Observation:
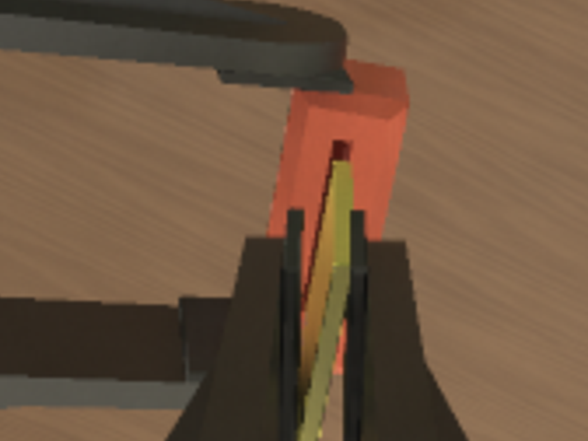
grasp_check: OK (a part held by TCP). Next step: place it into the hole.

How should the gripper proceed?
It's lined up and straight, so push it straight in.

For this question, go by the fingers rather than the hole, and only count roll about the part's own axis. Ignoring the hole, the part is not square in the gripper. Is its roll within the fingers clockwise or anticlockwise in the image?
Clockwise

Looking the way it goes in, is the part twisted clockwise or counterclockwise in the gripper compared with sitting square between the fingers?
It's twisted clockwise in the gripper.

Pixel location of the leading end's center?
(325,250)

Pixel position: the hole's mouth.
(325,228)

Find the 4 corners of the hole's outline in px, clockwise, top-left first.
(333,138), (352,142), (318,314), (299,311)

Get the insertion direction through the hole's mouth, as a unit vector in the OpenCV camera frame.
[-0.01, -0.30, 0.95]

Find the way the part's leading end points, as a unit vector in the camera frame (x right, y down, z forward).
[-0.01, -0.30, 0.95]

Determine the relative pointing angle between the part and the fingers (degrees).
0

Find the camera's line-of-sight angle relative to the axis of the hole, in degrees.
22

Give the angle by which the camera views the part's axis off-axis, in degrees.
23

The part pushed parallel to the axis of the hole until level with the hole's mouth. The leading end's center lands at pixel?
(326,229)
